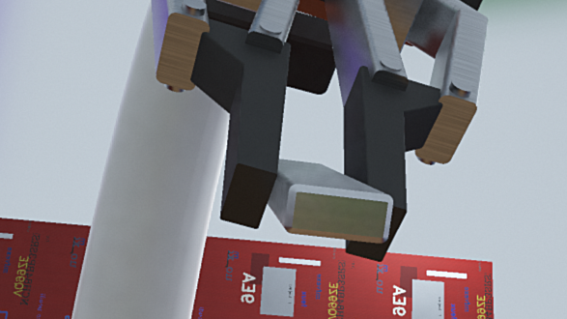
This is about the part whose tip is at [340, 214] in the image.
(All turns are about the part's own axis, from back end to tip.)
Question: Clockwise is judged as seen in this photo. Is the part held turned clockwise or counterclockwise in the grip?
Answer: counterclockwise
